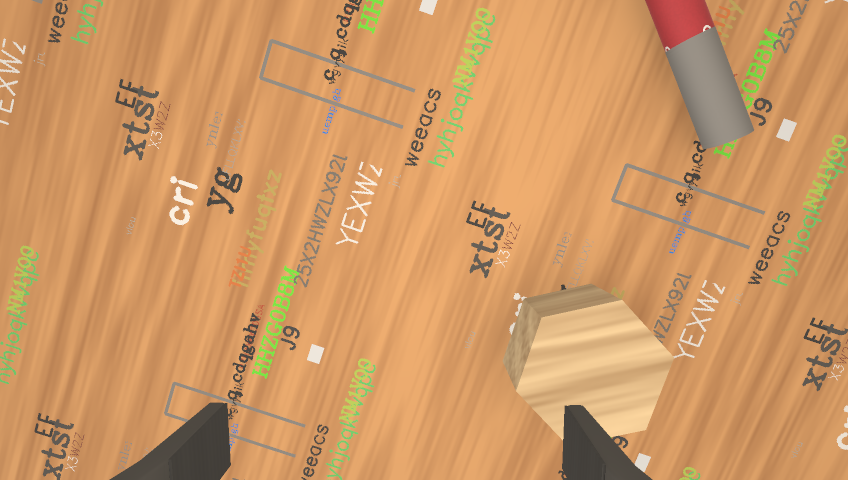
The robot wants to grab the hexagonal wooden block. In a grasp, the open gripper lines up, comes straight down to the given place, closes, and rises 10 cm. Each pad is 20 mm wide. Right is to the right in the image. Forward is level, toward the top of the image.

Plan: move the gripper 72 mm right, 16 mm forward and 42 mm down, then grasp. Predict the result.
It's held firmly, and lifts cleanly.
